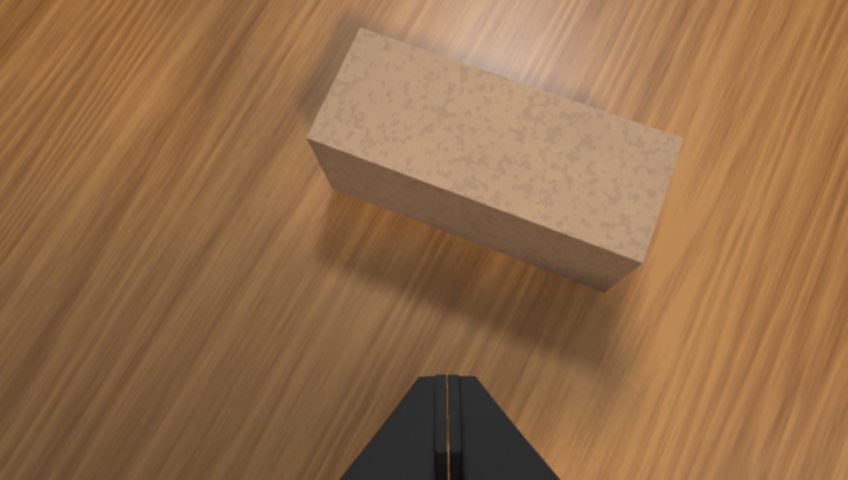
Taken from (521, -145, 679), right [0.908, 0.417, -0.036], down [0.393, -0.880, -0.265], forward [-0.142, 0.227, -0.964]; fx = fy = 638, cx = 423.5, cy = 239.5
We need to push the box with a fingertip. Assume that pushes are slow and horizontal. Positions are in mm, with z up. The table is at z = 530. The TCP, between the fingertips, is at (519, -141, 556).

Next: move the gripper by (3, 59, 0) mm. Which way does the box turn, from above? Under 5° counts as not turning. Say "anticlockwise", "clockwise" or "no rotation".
anticlockwise

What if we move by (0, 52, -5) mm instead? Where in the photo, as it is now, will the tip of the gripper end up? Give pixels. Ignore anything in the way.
(546, 167)

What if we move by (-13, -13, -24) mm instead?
(370, 430)

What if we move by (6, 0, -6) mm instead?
(473, 407)
